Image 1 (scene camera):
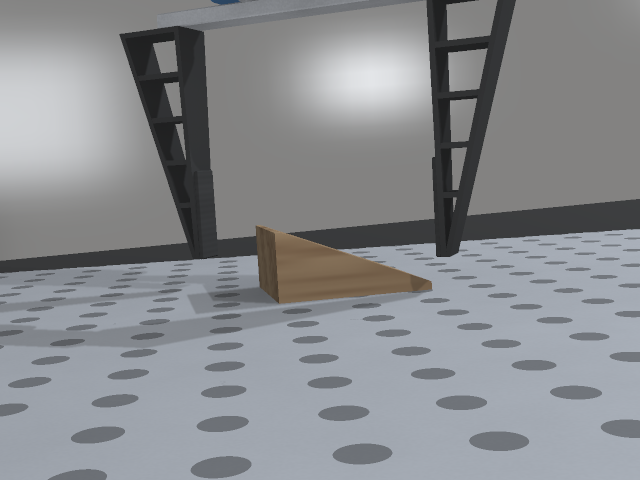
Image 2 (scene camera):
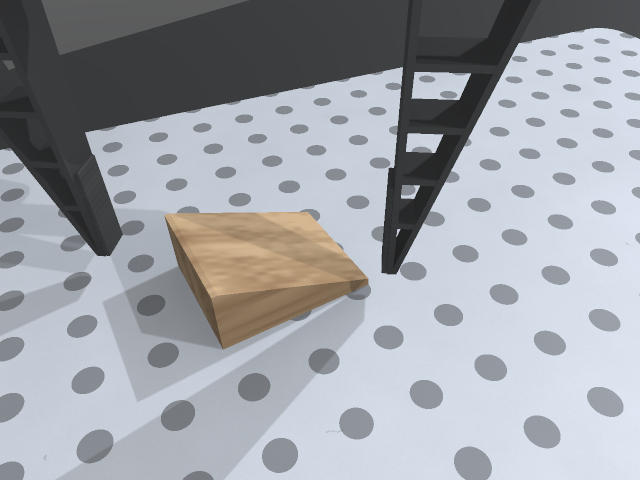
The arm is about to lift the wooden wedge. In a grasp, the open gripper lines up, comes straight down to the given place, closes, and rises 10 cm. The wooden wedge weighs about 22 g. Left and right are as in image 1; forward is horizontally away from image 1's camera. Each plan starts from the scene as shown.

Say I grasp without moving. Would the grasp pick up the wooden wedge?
No

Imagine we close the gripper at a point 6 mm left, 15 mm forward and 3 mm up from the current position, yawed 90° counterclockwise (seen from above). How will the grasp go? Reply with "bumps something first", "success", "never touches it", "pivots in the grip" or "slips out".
slips out
